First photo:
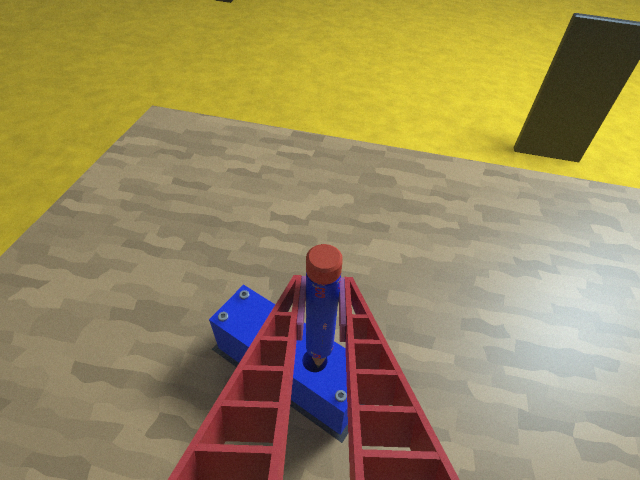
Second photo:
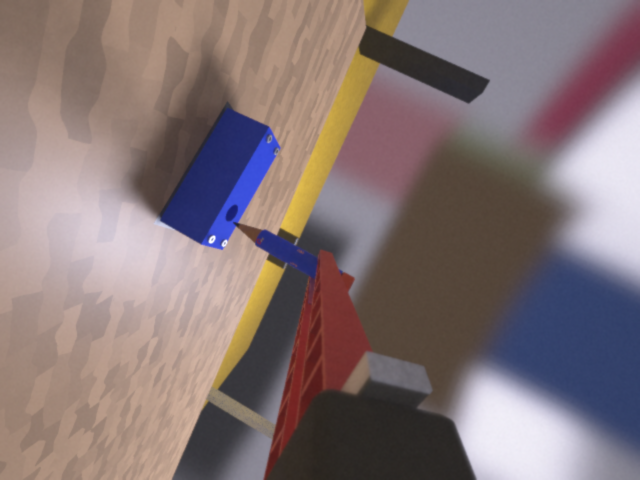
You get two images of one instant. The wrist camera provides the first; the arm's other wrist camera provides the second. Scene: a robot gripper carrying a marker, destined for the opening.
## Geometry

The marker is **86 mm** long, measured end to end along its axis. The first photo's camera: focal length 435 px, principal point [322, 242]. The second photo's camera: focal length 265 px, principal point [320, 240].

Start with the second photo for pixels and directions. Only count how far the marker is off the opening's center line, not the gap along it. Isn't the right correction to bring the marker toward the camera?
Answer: No

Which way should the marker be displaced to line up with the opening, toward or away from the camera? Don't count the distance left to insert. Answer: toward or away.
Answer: away

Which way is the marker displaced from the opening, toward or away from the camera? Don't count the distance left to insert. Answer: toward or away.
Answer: toward

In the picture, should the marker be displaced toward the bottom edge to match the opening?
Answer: No

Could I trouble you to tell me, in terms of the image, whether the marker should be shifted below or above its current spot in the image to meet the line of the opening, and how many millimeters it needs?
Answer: Above, 5.0 mm
